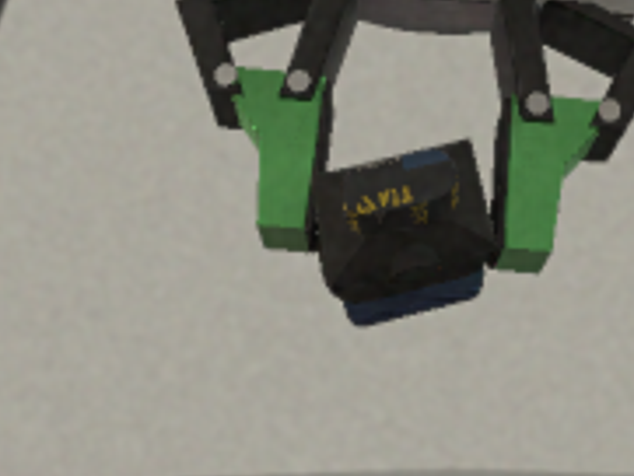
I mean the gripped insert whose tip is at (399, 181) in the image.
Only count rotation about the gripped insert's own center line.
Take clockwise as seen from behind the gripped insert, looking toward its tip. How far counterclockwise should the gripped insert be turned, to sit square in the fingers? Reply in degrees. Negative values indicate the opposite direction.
+18
